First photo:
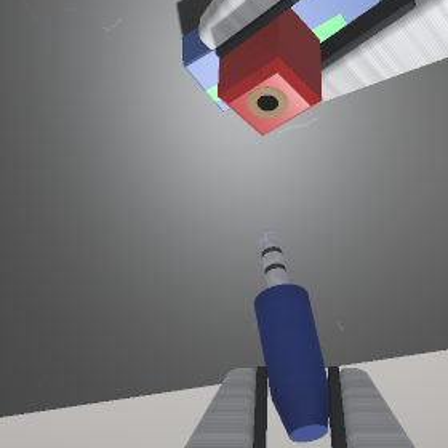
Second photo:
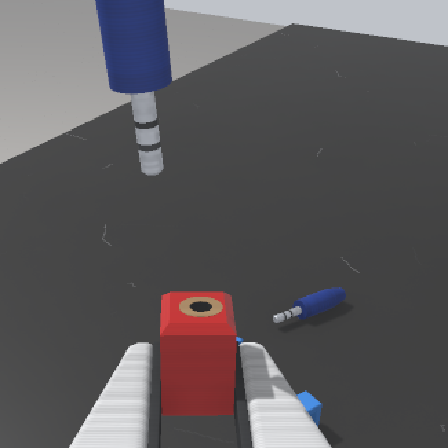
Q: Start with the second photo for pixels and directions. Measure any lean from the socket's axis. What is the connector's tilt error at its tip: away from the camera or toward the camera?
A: The tip is off by 8° away from the camera.
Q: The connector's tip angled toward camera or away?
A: away
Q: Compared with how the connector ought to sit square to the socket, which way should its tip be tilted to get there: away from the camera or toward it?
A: Toward it
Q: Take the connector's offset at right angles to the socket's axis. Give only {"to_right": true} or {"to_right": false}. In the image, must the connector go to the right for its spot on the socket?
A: {"to_right": true}
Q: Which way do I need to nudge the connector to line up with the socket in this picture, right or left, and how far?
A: Right, 8 mm
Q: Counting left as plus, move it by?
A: -8 mm
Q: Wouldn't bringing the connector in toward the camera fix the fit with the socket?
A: Yes
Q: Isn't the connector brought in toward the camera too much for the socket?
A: No
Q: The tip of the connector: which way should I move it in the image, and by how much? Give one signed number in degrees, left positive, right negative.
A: 5°
